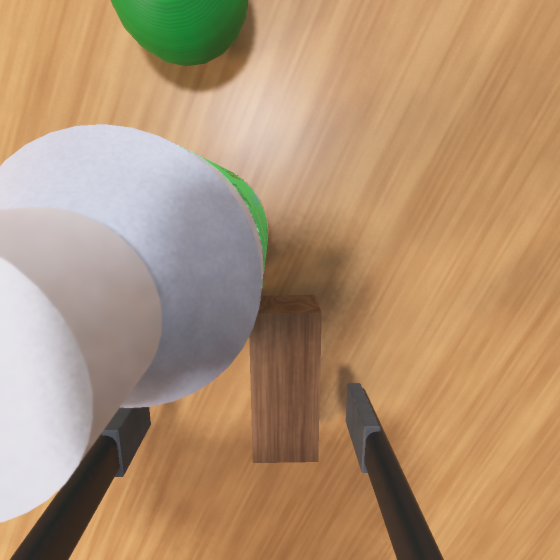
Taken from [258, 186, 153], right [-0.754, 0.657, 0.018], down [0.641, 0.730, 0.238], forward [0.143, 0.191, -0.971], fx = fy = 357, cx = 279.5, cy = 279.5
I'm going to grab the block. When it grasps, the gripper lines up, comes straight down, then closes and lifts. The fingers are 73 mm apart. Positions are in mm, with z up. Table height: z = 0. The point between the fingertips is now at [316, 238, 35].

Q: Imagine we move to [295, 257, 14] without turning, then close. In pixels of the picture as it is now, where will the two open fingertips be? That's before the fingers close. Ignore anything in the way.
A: [232, 378] and [401, 376]

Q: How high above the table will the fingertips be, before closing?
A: 14 mm

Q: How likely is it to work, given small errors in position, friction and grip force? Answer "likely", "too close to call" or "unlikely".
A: likely

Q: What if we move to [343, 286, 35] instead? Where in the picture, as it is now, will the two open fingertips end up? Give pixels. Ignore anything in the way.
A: [188, 523] and [367, 520]

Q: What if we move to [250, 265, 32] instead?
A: [331, 344] and [528, 342]

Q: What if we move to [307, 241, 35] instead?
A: [171, 396] and [369, 394]
